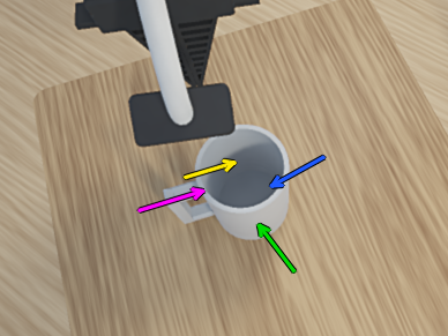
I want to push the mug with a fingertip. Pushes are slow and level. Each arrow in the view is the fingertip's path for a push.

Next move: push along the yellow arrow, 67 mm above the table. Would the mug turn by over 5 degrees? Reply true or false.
true
